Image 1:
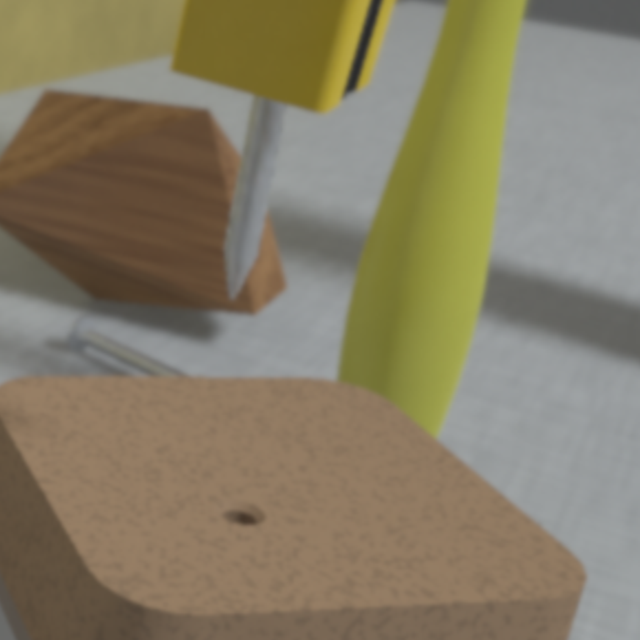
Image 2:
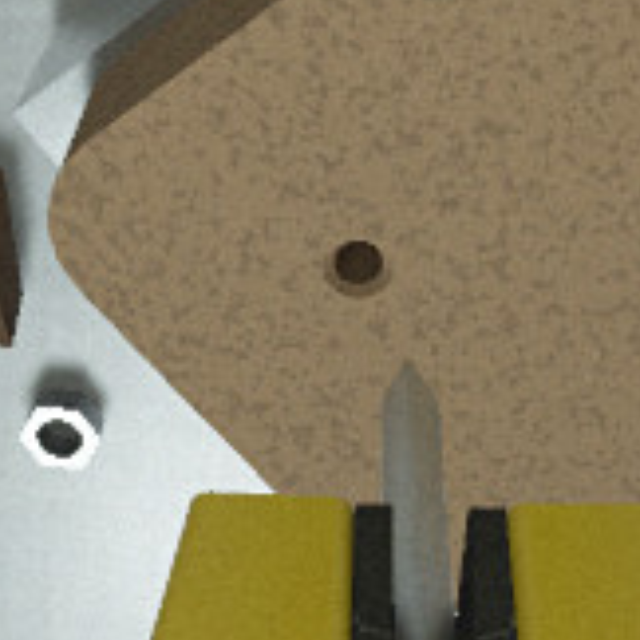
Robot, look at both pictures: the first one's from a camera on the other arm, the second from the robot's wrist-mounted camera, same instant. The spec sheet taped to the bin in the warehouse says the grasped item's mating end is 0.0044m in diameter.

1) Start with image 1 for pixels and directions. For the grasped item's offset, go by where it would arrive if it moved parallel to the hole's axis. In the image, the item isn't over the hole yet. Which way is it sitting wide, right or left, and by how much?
Left, 6 mm
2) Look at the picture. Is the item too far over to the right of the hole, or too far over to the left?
left
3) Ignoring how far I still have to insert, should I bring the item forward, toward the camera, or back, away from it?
I should bring it forward.
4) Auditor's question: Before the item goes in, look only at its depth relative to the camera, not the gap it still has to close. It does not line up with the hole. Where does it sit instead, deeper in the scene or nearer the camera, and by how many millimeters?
Deeper in the scene, 5 mm
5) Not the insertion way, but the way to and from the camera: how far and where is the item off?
5 mm too far from the camera
